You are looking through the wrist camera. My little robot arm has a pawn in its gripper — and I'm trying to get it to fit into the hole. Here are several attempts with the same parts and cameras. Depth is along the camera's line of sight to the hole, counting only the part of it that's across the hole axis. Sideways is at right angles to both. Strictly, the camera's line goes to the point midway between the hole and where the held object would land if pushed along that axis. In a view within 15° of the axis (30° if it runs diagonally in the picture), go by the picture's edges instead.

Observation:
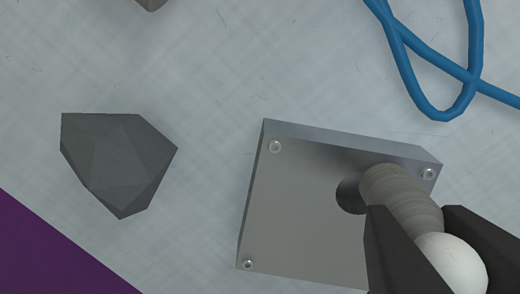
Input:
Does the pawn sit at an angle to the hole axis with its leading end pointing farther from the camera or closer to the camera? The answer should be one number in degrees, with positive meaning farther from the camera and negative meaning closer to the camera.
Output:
0
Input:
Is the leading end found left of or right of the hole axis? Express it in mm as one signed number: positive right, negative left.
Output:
10.8
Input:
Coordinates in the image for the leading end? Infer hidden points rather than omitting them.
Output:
(383, 184)
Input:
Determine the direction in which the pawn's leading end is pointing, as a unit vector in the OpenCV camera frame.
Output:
[0.03, -0.30, 0.95]
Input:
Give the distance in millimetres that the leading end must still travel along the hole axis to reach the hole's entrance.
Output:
0.2 mm

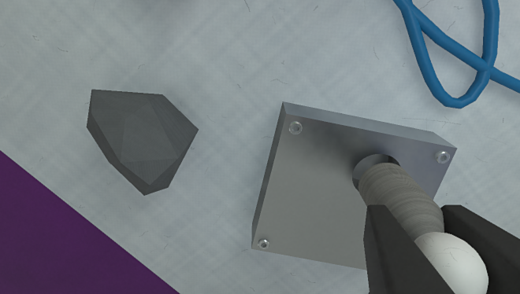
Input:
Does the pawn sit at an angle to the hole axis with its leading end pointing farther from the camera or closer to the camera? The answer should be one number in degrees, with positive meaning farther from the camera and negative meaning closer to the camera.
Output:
0
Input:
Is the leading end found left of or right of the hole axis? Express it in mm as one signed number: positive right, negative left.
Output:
0.0
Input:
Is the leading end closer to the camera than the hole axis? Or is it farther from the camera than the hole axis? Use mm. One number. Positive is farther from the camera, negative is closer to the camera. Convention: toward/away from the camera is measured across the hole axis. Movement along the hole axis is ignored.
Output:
0.0
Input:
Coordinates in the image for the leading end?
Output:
(382, 184)
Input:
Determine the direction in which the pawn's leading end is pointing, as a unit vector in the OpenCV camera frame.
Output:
[0.03, -0.30, 0.95]
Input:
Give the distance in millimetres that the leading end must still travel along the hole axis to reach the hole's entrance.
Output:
7.0 mm

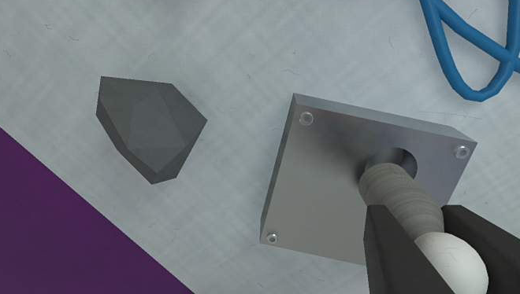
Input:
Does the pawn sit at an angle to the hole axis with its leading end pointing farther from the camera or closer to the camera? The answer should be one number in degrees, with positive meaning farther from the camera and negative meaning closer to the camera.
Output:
-2
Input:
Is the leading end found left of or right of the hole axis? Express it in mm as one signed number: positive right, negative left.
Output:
-6.4
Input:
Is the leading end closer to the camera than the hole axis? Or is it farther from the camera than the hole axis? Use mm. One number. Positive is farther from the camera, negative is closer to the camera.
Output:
1.7
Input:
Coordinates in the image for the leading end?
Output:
(382, 184)
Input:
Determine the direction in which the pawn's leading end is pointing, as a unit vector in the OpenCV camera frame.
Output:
[0.03, -0.30, 0.95]
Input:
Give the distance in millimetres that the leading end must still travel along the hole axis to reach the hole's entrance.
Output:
3.3 mm
